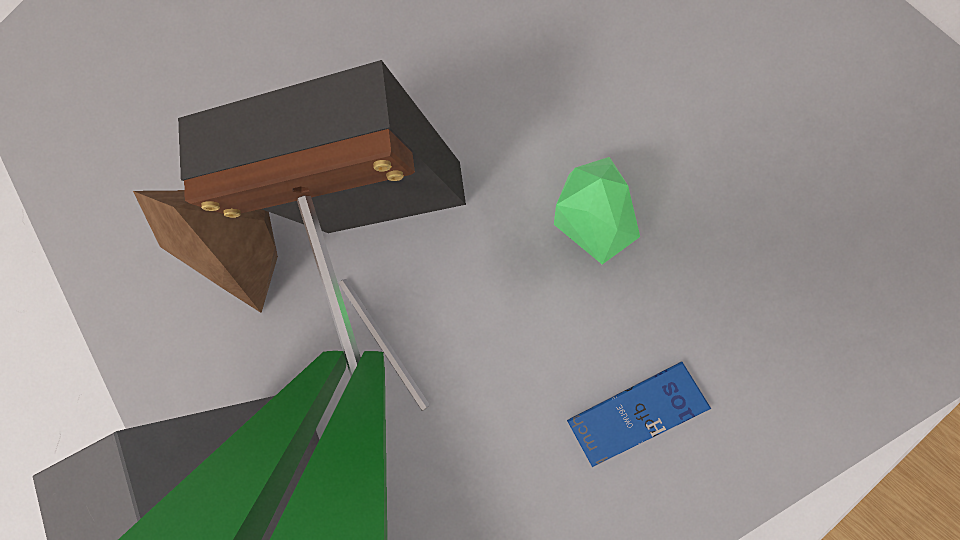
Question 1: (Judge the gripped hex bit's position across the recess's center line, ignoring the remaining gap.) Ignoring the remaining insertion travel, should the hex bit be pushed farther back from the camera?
No.
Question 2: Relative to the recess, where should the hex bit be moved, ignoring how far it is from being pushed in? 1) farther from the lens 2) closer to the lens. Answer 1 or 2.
2
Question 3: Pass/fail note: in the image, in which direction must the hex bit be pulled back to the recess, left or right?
Left
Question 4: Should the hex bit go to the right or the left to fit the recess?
It should go to the left.
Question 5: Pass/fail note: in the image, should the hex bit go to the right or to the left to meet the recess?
To the left
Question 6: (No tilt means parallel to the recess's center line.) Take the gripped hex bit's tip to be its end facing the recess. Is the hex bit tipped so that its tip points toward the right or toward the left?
Its tip points toward the left.
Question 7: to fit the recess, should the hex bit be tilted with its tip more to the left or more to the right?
right
